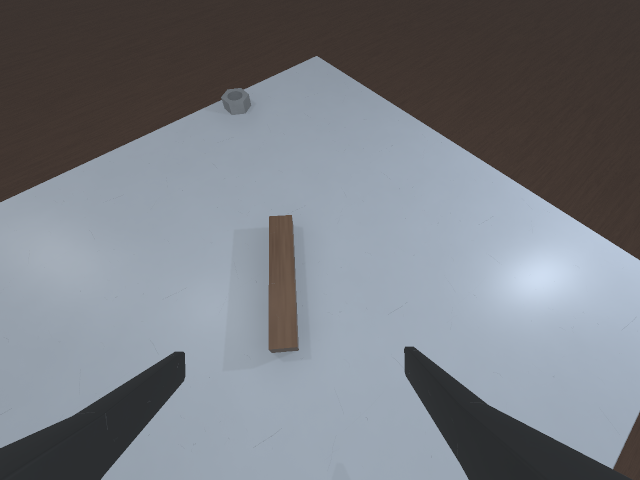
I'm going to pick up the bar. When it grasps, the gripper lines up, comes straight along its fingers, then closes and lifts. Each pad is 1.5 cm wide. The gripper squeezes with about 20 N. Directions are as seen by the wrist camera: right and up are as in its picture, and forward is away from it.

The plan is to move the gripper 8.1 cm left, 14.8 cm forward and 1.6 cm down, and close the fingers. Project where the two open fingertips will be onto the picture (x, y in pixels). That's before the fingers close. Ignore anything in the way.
[177, 314] and [282, 312]

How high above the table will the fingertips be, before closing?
1.0 cm

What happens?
A finger hits the bar on the way in.
